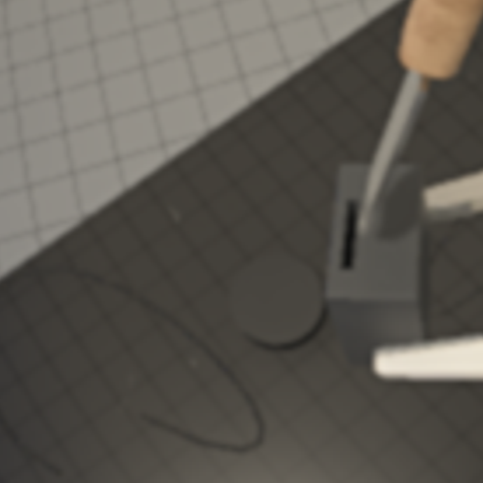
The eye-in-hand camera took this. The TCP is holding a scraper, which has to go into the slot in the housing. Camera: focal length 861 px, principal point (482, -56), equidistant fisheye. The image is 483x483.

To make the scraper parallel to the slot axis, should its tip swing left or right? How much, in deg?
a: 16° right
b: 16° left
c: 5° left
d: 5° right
a

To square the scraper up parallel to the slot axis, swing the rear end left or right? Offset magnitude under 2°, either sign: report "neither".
Left

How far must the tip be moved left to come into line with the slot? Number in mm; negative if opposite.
5

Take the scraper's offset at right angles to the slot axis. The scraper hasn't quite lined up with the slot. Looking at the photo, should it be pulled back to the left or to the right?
It should be pulled back to the left.

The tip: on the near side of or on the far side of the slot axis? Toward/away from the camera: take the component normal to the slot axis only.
Near side

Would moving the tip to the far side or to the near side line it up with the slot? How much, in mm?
Far side, 2 mm

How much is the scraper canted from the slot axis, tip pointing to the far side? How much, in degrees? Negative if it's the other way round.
7

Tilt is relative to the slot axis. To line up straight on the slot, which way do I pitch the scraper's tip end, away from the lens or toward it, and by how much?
Toward the lens, 7°

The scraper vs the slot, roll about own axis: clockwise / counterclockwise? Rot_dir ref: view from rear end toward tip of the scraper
Clockwise

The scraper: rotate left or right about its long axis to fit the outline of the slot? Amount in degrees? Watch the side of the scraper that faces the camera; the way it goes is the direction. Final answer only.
Right, 5°
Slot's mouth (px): (350, 233)
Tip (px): (364, 213)
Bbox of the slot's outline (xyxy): [340, 200, 359, 269]
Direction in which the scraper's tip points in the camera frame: [-0.29, 0.71, 0.64]
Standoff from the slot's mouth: 13 mm
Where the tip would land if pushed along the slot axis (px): (369, 237)
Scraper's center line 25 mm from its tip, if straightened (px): (353, 160)
